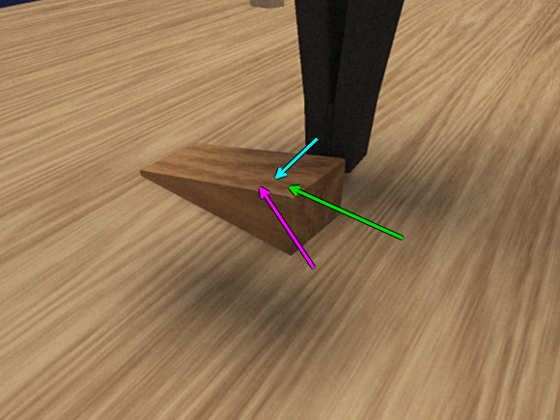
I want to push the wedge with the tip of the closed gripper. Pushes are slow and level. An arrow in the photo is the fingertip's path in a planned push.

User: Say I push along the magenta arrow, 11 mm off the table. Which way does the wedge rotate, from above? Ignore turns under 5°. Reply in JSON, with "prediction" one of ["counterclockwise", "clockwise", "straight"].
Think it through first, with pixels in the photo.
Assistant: The push goes from (313, 266) to (261, 188).
In the photo, it goes mostly up.
The center of mass is at (255, 186). Projected to the push's height, it's at (255, 181).
The push's line passes through the center of mass.
Pushing up, through the center of mass, slides it with almost no turn.
Answer: {"prediction": "straight"}
